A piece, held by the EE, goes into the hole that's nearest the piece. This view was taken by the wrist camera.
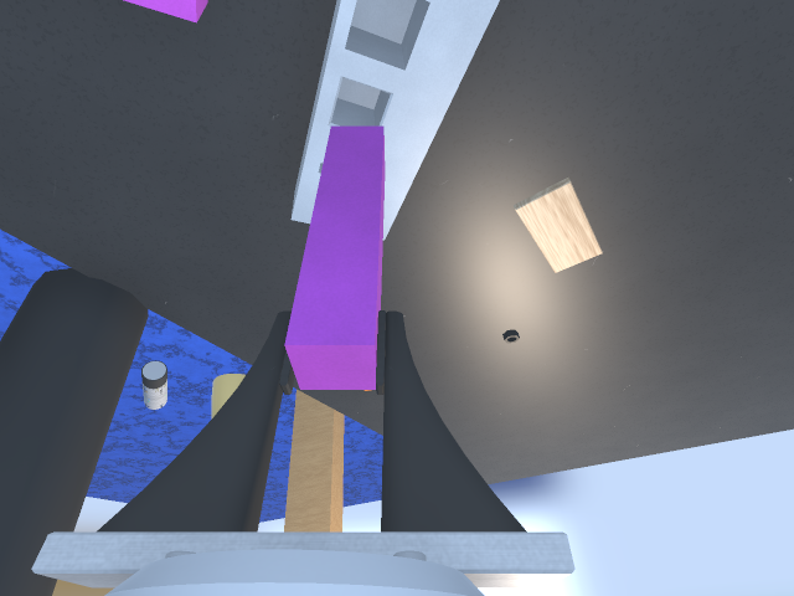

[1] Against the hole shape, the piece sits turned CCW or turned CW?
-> CCW

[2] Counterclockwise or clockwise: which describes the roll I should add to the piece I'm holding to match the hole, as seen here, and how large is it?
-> Clockwise, 20°.

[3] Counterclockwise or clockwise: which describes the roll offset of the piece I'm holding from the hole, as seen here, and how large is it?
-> Counterclockwise, 20°.

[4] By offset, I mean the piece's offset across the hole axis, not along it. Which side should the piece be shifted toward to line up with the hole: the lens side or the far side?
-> the lens side

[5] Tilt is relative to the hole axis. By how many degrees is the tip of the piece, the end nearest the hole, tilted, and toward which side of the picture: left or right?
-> 4° to the right

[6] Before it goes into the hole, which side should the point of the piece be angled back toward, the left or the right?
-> It should be angled back toward the left.

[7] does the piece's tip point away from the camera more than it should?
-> yes

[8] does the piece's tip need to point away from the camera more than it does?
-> no

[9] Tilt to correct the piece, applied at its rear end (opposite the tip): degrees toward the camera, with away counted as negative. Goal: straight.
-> -4°
